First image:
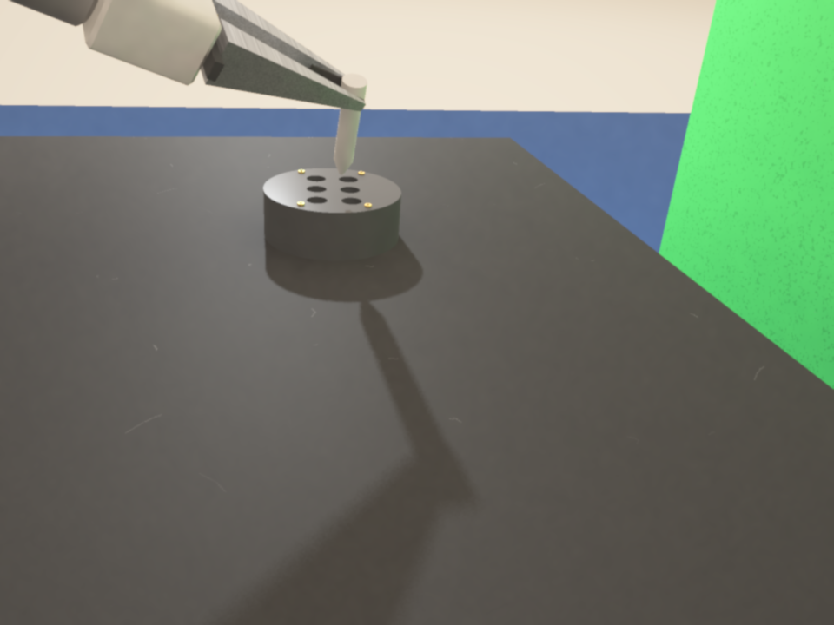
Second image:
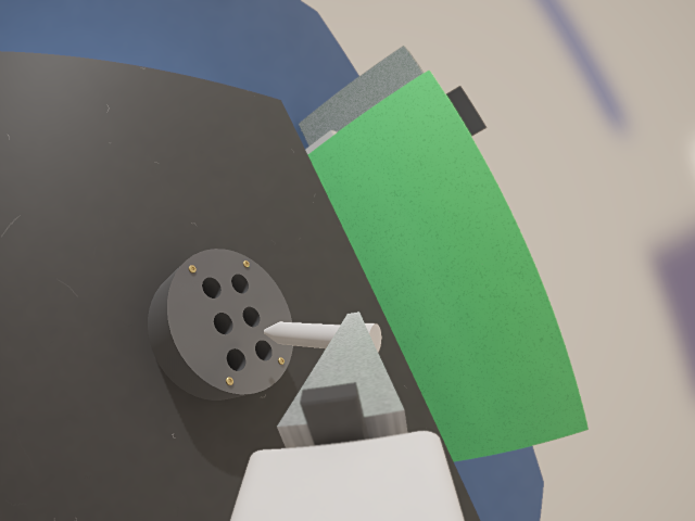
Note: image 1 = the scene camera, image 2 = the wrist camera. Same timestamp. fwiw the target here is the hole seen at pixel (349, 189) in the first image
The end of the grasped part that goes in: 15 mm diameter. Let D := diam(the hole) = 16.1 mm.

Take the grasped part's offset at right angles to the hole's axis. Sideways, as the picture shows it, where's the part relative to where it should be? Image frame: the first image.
Too far left
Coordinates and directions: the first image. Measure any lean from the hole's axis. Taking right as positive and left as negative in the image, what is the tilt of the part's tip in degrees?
-5.5°
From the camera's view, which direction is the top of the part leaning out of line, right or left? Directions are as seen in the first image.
Right
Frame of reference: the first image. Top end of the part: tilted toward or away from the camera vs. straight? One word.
toward
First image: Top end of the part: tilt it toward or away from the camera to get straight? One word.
away
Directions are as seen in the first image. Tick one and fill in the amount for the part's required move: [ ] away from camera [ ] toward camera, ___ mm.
Away from camera, 15.7 mm
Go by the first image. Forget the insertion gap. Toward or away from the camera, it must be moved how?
Away from the camera
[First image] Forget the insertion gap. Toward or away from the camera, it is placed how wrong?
Too much toward the camera
